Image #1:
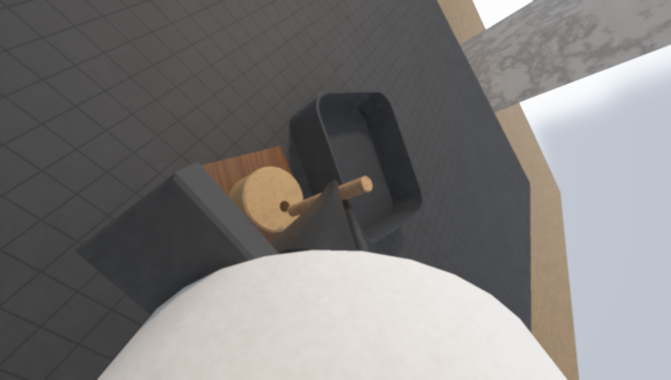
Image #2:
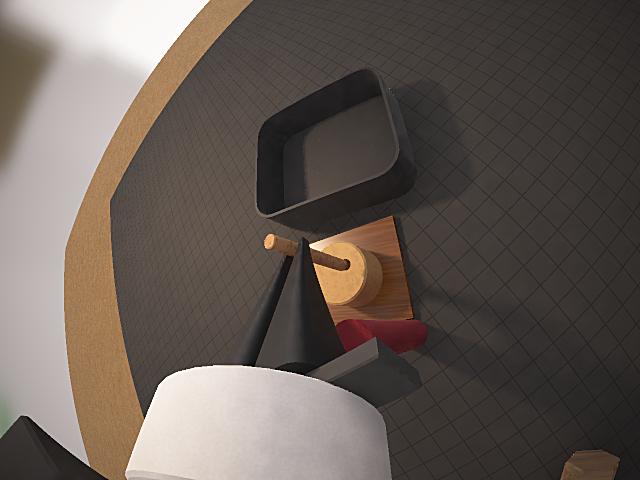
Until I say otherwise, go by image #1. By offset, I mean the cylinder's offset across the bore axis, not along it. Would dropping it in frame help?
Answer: No
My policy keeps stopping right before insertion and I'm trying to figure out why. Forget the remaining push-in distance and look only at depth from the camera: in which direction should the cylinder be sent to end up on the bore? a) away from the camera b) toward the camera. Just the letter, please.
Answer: a
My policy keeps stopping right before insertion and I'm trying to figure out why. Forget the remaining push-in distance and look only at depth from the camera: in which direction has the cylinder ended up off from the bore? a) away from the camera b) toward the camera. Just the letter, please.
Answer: b
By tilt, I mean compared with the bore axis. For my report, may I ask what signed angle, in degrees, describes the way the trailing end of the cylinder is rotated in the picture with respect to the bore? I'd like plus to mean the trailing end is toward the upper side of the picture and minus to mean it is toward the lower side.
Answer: +3°
